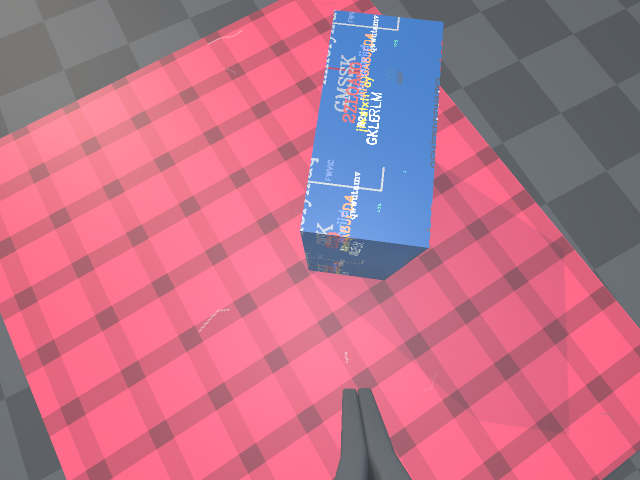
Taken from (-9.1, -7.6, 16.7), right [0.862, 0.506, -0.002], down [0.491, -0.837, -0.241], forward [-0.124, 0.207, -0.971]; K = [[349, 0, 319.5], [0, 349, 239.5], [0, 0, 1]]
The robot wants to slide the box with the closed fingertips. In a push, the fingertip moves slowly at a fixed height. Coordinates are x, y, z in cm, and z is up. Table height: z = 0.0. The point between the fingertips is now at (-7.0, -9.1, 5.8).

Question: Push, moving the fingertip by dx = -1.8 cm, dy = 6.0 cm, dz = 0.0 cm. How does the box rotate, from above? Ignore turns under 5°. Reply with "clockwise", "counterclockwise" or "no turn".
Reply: counterclockwise

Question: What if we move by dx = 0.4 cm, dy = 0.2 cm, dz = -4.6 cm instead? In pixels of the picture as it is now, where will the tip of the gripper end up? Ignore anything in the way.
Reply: (356, 386)

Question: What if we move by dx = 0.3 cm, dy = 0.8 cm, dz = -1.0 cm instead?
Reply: (373, 386)
